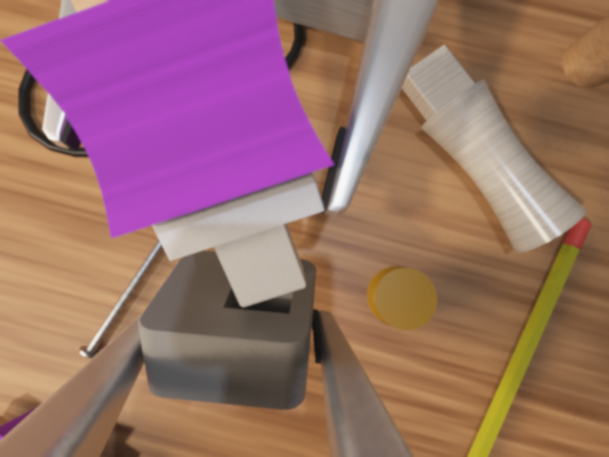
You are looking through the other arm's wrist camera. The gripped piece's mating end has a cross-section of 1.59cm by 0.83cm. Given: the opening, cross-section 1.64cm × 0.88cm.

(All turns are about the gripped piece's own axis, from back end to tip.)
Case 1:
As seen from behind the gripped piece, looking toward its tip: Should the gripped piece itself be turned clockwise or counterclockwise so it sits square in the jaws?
Clockwise
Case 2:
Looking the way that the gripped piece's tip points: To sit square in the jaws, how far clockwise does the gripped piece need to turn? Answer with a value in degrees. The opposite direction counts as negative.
9
